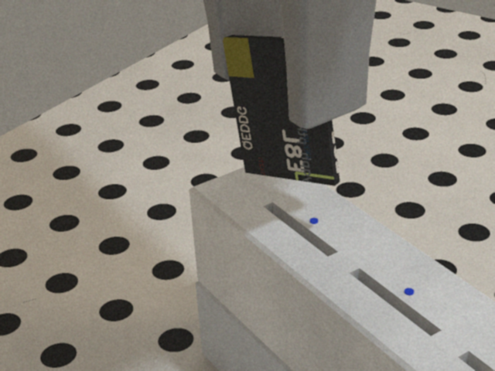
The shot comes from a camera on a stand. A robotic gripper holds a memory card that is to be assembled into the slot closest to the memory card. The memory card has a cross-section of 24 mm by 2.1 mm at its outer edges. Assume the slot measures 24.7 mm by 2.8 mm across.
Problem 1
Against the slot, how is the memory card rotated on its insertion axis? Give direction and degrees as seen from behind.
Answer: Anticlockwise 21°
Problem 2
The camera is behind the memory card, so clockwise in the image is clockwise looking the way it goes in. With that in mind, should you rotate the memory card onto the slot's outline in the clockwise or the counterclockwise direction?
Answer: Rotate it in the clockwise direction.
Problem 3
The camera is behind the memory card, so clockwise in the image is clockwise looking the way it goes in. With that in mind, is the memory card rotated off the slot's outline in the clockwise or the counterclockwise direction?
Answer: It's rotated off in the counterclockwise direction.
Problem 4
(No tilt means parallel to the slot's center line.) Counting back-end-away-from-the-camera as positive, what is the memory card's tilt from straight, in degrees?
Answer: 9 degrees
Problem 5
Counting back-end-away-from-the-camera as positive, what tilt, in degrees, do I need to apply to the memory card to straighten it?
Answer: -9 degrees
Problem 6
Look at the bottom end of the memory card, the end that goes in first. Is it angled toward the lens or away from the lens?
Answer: toward
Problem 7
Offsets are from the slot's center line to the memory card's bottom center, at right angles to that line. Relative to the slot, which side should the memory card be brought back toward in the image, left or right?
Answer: Right
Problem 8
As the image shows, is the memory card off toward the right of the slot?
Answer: No
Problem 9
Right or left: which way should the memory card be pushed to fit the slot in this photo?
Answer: It should be pushed to the right.
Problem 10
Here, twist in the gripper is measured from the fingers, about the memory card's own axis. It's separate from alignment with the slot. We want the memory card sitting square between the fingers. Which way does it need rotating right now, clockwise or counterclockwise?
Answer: It needs rotating clockwise, by 21°.
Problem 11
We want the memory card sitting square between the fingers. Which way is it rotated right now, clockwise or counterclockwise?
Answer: Right now it's rotated counterclockwise, by 21°.
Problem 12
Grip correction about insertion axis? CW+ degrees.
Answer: +21°
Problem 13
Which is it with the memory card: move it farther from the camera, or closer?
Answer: Move it closer to the camera, 1.7 mm.
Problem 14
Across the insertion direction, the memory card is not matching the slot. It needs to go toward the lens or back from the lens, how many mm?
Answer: Toward the lens, 1.7 mm.
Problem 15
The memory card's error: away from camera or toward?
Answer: Away from the camera.
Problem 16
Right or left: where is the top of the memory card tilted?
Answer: left
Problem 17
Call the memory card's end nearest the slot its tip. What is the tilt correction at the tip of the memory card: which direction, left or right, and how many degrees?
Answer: Left, 6°
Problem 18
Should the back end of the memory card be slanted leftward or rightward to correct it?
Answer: It should be slanted rightward.
